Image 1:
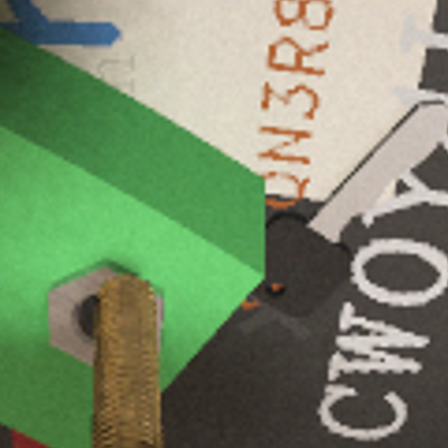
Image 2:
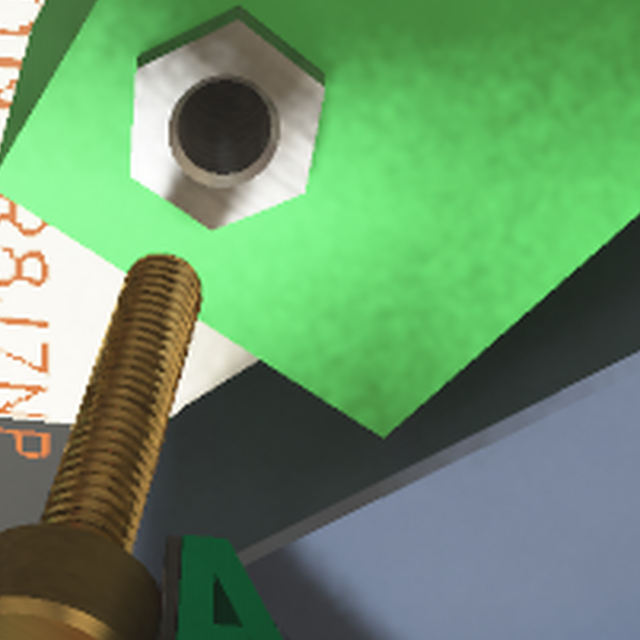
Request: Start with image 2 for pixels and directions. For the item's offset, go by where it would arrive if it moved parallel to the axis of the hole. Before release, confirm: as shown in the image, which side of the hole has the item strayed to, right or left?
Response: Left

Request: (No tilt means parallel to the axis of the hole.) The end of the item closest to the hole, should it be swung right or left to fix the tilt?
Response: It should be swung left.

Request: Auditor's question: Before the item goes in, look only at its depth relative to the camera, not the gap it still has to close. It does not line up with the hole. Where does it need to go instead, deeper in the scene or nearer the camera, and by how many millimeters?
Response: Nearer the camera, 11 mm
